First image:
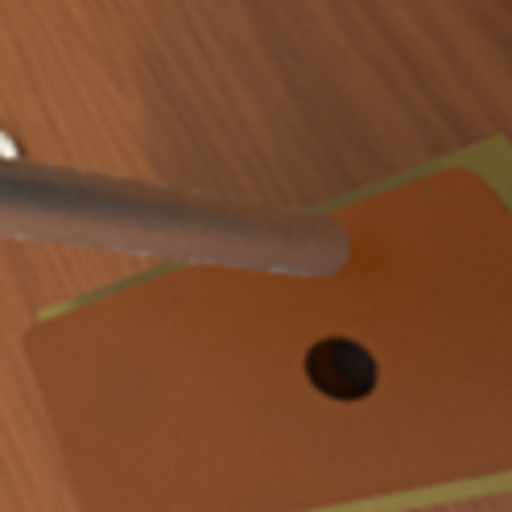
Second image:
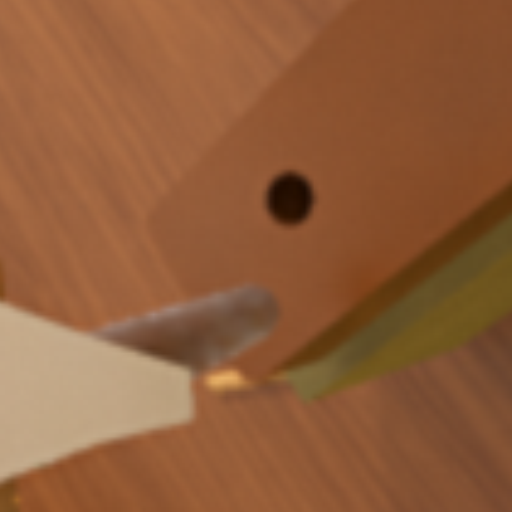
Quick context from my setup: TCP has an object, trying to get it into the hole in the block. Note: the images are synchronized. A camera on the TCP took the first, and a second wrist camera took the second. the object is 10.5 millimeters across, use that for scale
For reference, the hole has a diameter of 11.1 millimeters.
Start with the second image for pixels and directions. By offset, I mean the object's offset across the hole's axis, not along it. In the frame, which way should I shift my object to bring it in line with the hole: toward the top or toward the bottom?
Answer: top
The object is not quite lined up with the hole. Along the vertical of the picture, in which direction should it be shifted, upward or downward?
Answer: Upward
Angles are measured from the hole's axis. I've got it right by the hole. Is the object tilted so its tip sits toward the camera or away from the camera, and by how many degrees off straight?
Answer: Tip away from the camera, 22°
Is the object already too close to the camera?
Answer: Yes
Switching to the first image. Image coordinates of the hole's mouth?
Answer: (340, 368)
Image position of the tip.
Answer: (316, 244)
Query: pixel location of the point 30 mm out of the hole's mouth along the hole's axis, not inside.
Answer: (300, 380)
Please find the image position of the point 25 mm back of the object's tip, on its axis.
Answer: (210, 228)
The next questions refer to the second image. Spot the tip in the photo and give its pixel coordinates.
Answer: (251, 312)
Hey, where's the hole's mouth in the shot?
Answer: (289, 199)
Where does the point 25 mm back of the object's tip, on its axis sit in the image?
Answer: (223, 325)
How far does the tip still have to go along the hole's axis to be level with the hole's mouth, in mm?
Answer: 21 mm
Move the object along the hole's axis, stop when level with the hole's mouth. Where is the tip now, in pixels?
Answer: (307, 300)
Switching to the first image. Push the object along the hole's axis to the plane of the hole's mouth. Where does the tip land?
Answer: (342, 249)
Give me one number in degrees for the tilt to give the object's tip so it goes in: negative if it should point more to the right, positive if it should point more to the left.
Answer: +21°
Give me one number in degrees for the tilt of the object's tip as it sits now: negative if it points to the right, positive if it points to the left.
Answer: -21°
